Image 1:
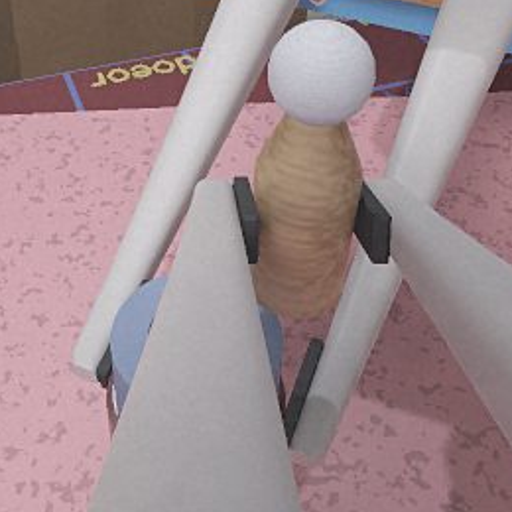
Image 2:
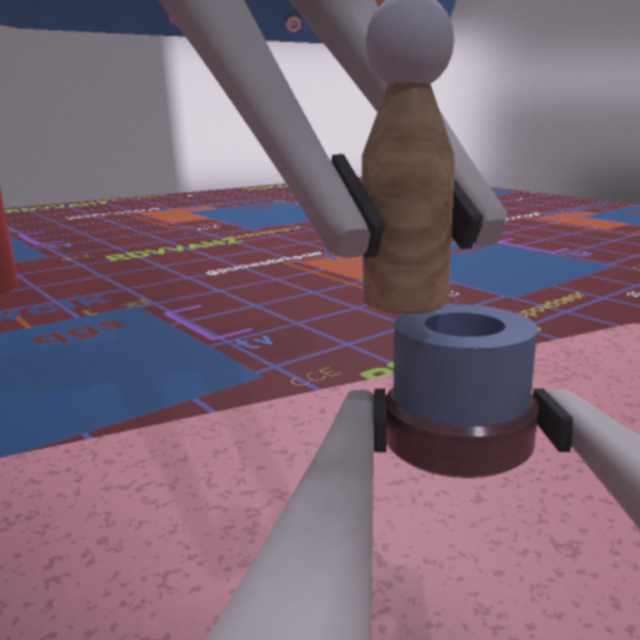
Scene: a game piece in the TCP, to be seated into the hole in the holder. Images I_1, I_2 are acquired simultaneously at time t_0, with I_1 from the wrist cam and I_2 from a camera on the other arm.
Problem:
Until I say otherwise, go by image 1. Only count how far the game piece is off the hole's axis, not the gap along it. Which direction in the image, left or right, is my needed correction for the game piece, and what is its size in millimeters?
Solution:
Left, 13.6 mm
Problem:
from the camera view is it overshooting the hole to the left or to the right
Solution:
to the right
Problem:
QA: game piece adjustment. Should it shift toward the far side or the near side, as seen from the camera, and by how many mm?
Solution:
Near side, 6.2 mm
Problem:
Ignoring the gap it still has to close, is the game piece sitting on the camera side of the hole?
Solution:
No
